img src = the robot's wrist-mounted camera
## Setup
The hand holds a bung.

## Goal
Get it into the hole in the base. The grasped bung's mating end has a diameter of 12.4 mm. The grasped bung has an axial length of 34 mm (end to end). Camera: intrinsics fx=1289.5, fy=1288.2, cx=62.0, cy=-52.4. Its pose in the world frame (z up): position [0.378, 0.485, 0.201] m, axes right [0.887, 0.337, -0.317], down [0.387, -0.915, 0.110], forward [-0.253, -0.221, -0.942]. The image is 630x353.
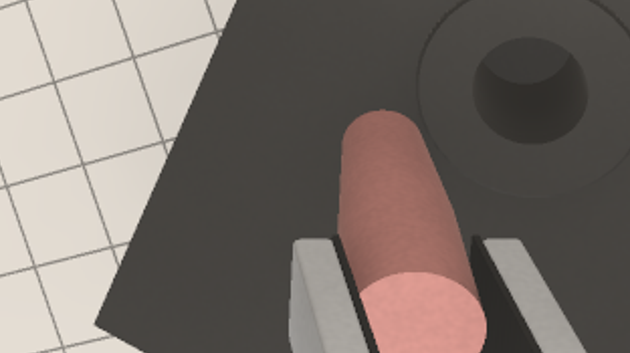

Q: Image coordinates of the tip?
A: (382, 144)
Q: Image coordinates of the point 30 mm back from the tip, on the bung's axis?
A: (410, 301)
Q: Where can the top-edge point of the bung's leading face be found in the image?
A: (384, 110)
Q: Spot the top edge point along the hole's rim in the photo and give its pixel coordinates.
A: (531, 37)
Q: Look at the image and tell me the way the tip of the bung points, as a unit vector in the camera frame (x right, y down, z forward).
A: [0.14, -0.38, 0.92]
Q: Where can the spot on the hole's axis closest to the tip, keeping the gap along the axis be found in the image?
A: (530, 96)
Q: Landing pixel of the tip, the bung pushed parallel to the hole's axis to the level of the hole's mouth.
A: (384, 138)
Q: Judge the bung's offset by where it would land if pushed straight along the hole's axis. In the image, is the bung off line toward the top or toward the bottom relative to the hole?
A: Toward the bottom
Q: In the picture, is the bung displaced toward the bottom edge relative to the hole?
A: Yes
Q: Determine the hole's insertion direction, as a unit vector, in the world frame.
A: [0.00, 0.00, -1.00]
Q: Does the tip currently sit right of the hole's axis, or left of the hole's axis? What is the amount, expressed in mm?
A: left, 16.4 mm
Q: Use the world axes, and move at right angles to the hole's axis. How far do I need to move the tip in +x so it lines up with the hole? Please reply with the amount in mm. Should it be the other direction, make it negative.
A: 12.8
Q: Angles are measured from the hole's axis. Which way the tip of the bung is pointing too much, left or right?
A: It points too much to the left.
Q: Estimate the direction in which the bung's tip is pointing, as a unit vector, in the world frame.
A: [-0.26, 0.19, -0.95]
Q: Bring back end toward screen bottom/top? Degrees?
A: Toward screen top, 15.5°
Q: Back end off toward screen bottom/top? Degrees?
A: Toward screen bottom, 15.5°
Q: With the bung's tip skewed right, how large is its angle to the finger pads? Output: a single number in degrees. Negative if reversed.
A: 6.8
